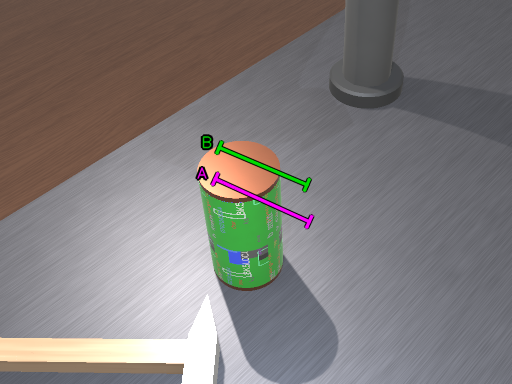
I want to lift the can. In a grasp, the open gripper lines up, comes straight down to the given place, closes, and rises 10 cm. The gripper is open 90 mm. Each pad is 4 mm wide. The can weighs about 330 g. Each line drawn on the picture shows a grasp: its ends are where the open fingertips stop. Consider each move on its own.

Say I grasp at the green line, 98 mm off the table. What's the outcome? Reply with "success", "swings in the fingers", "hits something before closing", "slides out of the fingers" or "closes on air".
slides out of the fingers

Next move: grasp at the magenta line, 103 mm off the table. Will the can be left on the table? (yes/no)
yes
